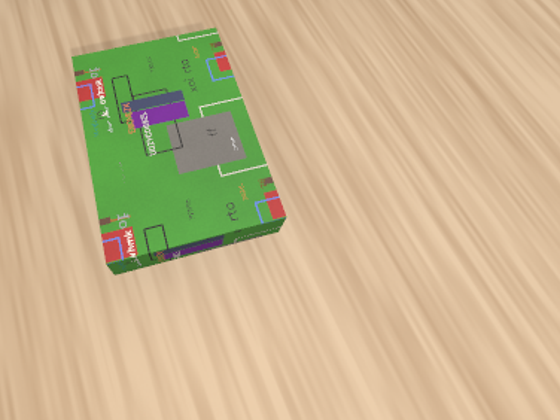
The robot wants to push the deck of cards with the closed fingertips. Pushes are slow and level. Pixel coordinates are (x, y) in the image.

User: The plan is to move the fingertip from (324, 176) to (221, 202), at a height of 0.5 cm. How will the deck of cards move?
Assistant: It slides, and turns clockwise by about 25° (seen from above).
